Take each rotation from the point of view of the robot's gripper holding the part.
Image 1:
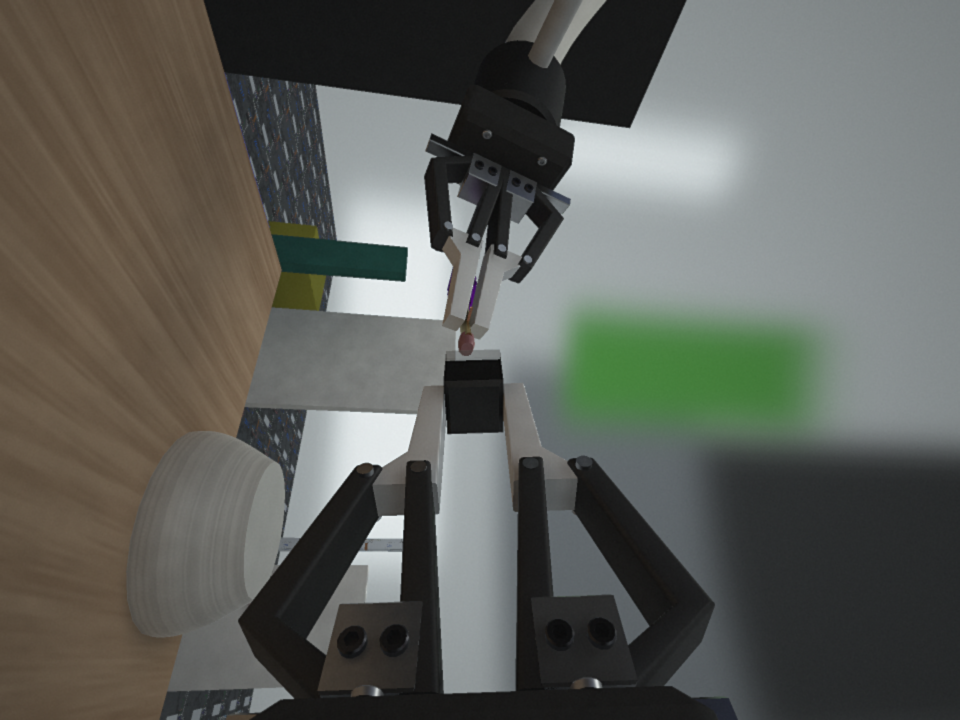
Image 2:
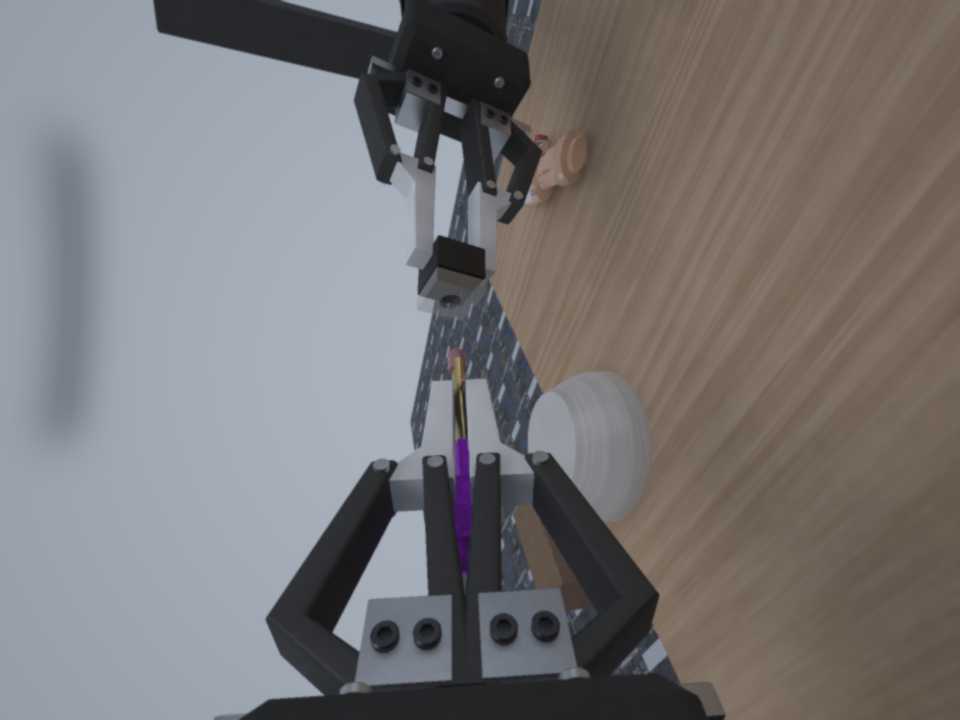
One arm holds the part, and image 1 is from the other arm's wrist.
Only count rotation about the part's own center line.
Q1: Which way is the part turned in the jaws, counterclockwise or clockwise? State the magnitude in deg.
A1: clockwise, 9°
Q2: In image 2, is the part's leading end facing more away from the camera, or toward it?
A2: away
